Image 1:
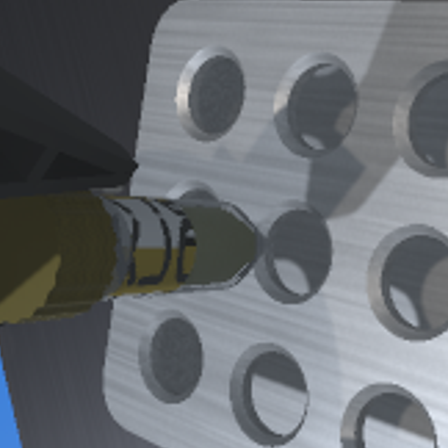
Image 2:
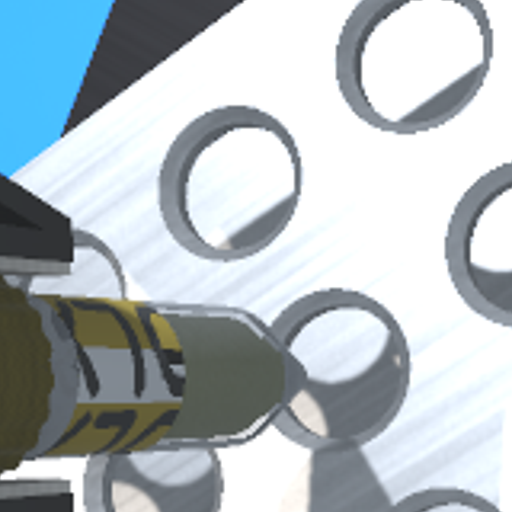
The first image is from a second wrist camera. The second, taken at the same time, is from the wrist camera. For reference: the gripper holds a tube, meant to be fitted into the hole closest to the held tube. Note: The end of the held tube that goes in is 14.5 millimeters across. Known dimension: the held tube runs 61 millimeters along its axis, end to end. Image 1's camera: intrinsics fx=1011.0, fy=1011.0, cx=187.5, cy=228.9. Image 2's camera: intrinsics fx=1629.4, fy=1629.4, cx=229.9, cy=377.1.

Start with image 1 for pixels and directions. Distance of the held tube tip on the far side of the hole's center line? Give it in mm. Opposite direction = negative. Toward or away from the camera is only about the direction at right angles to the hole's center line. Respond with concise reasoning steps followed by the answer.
Image 1: tip at (258,244), hole at (290,251)
Image 2: tip at (293,376), hole at (331,370)
Let g be the gap along the axis, d the offset away from image 1's camera, and s the offset downward in image 1
s ≈ -1.1 mm
In image 1 it looks 5.5 mm out along the axis: 0.64 g + 0.77 d = 5.5
In image 2 it looks 3.8 mm out along the axis: 0.37 g - 0.52 d + 0.77 s = 3.8
Solving: g = 10.4 mm, d = -1.5 mm
So: -1.5
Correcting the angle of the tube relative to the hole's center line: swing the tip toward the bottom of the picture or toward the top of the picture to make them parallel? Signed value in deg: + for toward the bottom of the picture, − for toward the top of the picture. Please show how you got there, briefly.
Tip at (258,244)
50 mm back along its center line: (65,248)
If it were straight, that would be at (17,232)
The difference has a component of 13.7 px toward the bottom of the picture
At about 7.42 px/mm, that's 13.7 / 7.42 = 1.8 mm
Its tail end leans asin(1.8 / 50) = 2° that way, so its tip points toward the top of the picture
So: +2
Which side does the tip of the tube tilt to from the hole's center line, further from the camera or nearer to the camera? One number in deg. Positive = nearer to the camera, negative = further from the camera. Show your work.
If it were straight, the tube would be seen about 42° from end-on
It's seen about 30° from end-on
Its tail end leans 42 - 30 = 12° nearer to the camera, so its tip points further from the camera
So: -12
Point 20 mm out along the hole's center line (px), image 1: (213,248)
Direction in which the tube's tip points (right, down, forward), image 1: [0.57, 0.00, 0.82]
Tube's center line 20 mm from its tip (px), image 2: (185,376)
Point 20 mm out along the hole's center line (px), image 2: (262,350)
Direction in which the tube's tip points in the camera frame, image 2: [0.57, 0.00, 0.82]
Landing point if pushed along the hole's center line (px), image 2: (327,385)
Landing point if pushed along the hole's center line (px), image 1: (297,246)
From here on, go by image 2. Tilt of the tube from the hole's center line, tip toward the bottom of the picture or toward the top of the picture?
Up
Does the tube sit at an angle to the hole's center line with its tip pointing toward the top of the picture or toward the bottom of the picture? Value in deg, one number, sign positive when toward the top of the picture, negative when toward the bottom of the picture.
+8
